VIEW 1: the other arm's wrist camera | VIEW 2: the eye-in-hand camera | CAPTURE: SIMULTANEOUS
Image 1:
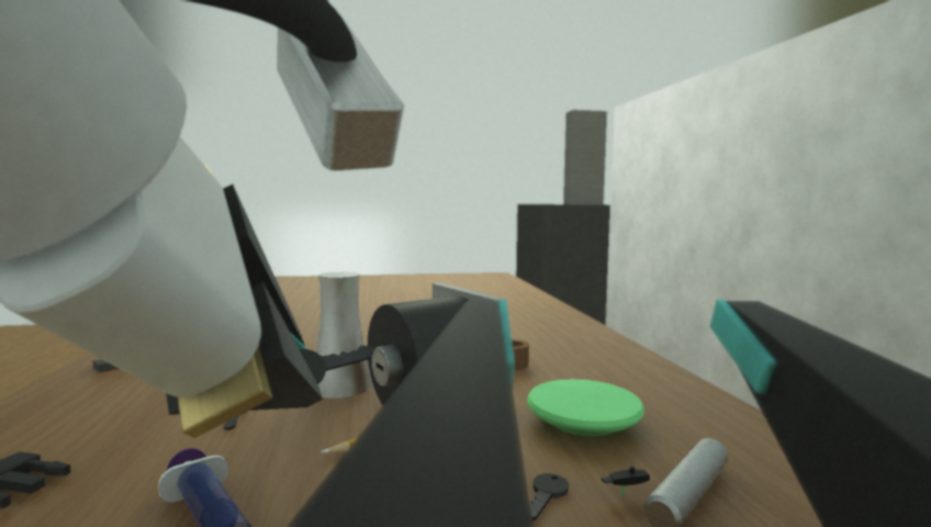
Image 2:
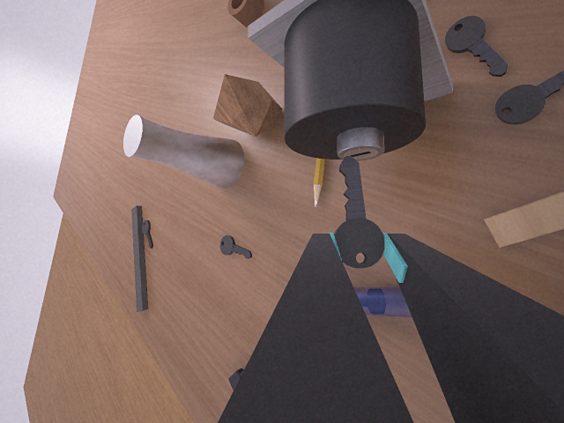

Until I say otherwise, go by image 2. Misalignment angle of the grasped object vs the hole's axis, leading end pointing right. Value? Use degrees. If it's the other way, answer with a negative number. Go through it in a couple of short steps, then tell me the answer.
Leading end at (347,156)
30 mm back along its center line: (357,233)
If it were straight, that would be at (350,233)
The difference has a component of 7.1 px right
At about 2.73 px/mm, that's 7.1 / 2.73 = 2.6 mm
Its tail end leans asin(2.6 / 30) = 5° that way, so its leading end points left
So: -5
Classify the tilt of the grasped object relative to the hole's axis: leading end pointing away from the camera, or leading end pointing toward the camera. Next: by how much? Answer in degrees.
Toward, 2 degrees
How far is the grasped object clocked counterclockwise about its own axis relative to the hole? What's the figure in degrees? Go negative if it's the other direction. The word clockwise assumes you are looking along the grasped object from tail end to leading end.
-39
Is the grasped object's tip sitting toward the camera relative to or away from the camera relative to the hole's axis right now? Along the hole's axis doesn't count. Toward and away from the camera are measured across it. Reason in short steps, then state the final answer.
Image 2: leading end at (347,156), hole at (360,154)
Image 1: leading end at (372,350), hole at (379,366)
Let g be the gap along the axis, d the offset away from image 2's camera, and s the offset to the right in image 2
s ≈ -5.0 mm
In image 2 it looks 0.6 mm out along the axis: 0.95 g + 0.32 d + 0.01 s = 0.6
In image 1 it looks -8.2 mm across the axis (down is positive): 0.73 d + 0.69 s = -8.2
Solving: g = 2.9 mm, d = -6.5 mm
So: Toward
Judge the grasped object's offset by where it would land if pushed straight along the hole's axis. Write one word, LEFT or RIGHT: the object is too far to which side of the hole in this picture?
LEFT
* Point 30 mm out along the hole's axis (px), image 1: (318,378)
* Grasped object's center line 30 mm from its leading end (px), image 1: (311,366)
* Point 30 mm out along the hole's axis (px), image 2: (363,227)
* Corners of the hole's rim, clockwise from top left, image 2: (349,155), (369,151), (371,152), (352,156)
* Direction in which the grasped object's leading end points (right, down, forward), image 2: [-0.09, -0.99, 0.12]
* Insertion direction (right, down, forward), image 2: [0.00, -0.99, 0.13]
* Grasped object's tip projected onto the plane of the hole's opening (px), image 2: (347,149)
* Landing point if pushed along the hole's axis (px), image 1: (377,349)
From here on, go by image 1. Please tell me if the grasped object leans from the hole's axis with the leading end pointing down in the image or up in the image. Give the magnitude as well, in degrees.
Up, 5 degrees
